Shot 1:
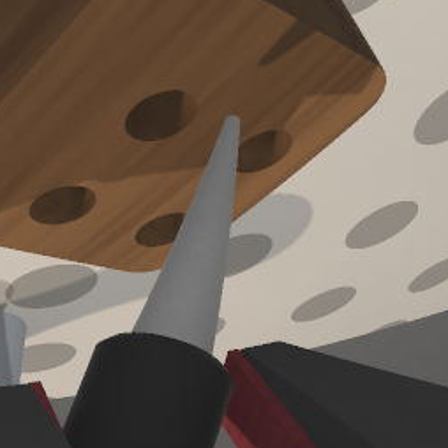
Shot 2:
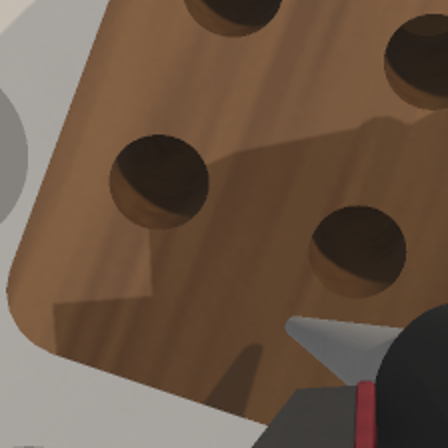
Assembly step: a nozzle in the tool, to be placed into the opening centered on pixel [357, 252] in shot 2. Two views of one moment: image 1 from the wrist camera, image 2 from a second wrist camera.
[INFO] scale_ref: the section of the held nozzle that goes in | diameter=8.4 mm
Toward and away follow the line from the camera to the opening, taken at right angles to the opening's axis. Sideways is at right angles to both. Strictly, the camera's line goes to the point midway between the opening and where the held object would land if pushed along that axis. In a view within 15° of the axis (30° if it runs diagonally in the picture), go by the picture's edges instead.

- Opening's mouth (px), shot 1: (161, 116)
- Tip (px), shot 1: (233, 120)
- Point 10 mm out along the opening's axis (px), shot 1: (186, 188)
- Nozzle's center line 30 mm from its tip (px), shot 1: (159, 379)
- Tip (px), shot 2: (293, 325)
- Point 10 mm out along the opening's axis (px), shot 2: (354, 296)
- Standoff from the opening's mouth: 4.6 mm
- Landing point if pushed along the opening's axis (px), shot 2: (297, 304)
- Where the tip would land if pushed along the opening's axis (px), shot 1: (219, 88)
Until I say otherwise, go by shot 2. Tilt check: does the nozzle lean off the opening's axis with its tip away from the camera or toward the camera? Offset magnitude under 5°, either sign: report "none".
Away
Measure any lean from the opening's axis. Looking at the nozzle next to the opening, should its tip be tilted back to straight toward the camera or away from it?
Its tip should be tilted back toward the camera.
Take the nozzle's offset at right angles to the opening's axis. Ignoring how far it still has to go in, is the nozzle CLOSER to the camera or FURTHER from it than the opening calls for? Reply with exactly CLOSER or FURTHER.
FURTHER
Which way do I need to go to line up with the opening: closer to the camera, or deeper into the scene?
Closer to the camera.
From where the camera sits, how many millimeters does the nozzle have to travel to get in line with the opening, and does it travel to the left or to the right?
4.9 mm, to the right
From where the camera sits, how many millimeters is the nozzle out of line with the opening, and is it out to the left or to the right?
4.9 mm, to the left
